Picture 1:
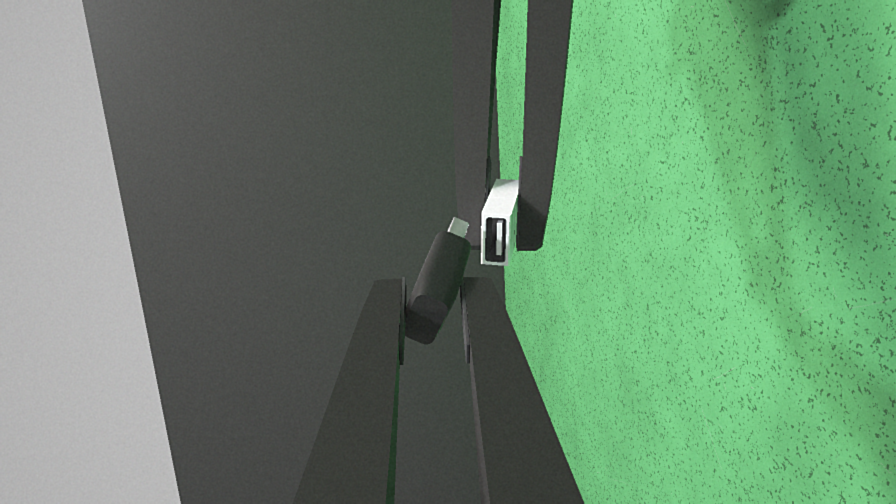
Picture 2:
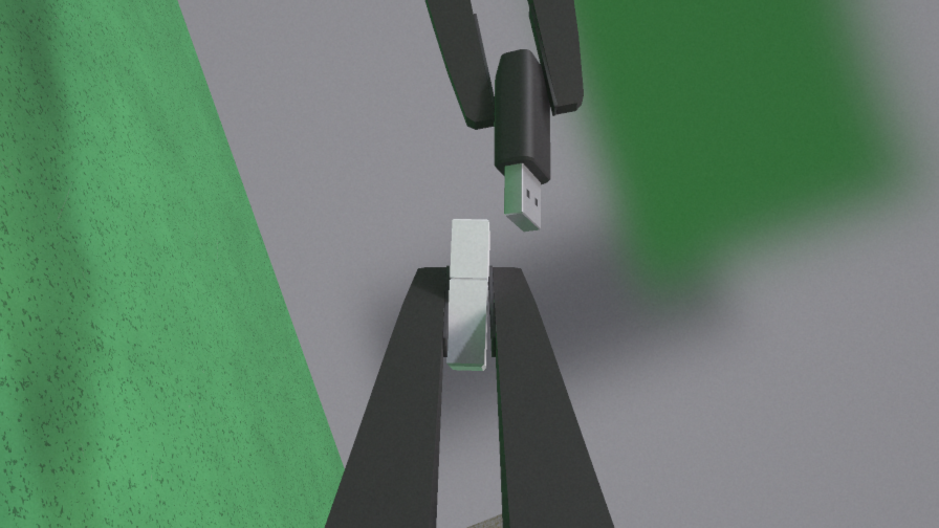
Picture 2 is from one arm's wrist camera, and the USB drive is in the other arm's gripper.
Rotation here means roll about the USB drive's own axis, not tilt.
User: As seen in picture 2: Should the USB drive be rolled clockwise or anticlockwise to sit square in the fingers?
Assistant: Clockwise
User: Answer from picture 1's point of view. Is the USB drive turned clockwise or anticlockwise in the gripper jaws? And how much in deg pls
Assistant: Clockwise, 22°
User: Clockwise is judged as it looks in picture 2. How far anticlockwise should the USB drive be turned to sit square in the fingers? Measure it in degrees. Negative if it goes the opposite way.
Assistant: -22
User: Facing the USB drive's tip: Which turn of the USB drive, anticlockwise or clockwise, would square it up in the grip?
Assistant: Clockwise
